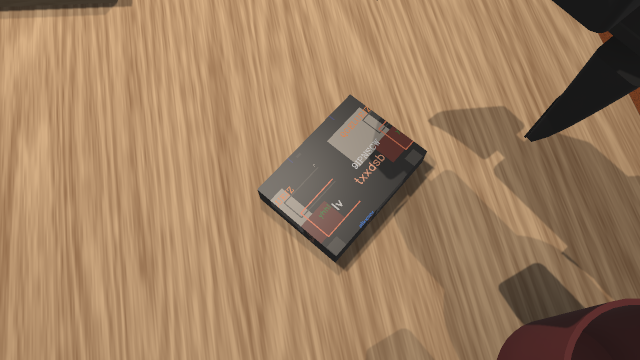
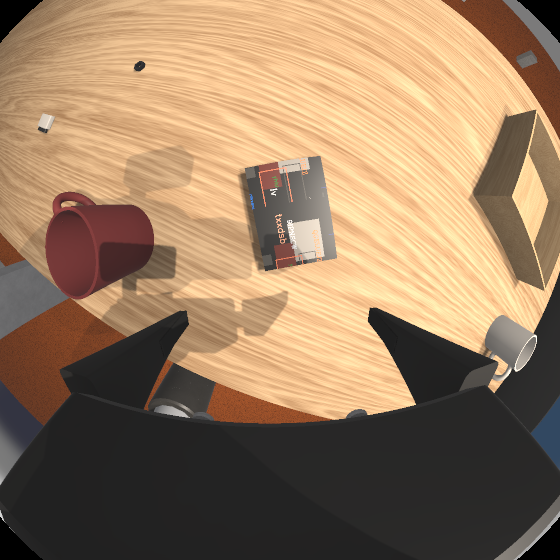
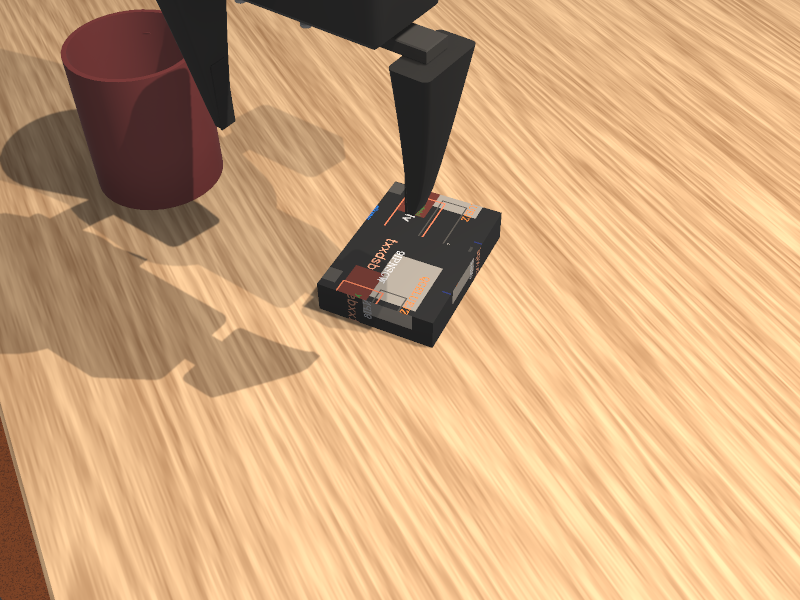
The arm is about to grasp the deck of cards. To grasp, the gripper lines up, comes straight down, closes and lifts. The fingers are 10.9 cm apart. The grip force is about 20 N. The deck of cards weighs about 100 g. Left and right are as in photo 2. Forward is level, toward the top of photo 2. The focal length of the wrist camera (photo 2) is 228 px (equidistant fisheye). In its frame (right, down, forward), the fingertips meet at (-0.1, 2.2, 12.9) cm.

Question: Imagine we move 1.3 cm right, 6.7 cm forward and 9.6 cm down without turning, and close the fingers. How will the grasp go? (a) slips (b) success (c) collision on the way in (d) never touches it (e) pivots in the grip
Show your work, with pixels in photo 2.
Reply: Open fingertips: (233, 205) and (348, 205)
Their height above the table: 1.2 cm
Way in: clear.
The fingers overlap it by 0.7 cm from their tips.
Width at the pads: 7.1 cm
Once gripped, the pads press on it about 10° from head-on.
Weight: about 100 g
Center of mass: (291, 212), 0.8 cm horizontally from the middle of where it's gripped
The pads can hold that.
Answer: b
